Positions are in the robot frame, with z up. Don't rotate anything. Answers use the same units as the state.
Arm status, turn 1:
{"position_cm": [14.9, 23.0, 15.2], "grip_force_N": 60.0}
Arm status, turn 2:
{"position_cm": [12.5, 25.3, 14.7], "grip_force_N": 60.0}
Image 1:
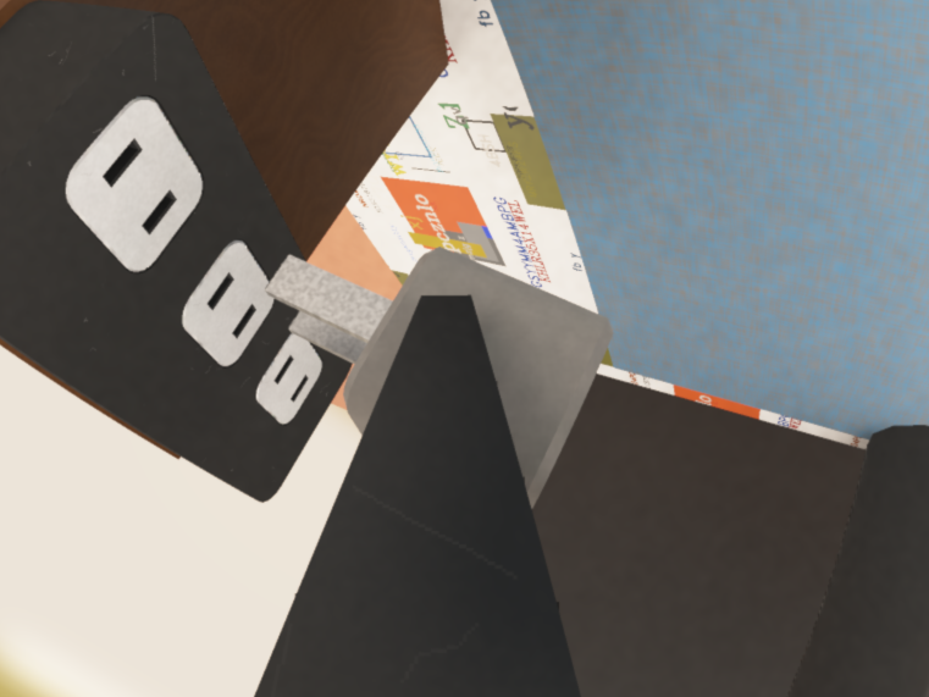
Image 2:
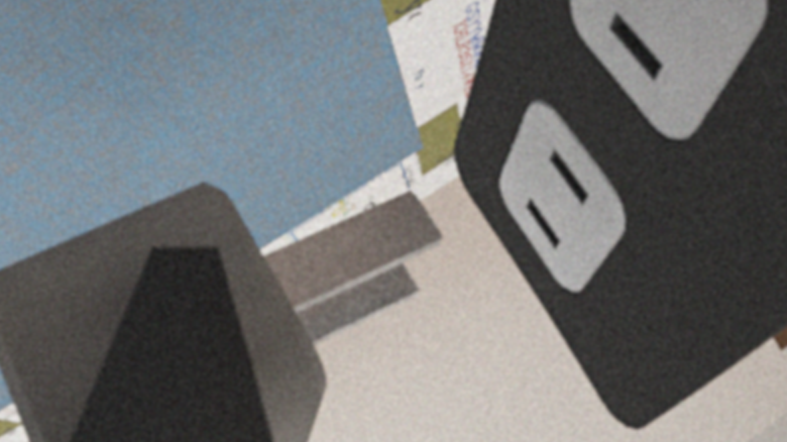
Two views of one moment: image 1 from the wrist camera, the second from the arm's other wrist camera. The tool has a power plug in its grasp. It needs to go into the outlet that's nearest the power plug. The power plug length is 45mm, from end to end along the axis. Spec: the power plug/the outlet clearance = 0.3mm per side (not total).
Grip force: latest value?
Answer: 60.0 N

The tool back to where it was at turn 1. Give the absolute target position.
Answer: [14.9, 23.0, 15.2]
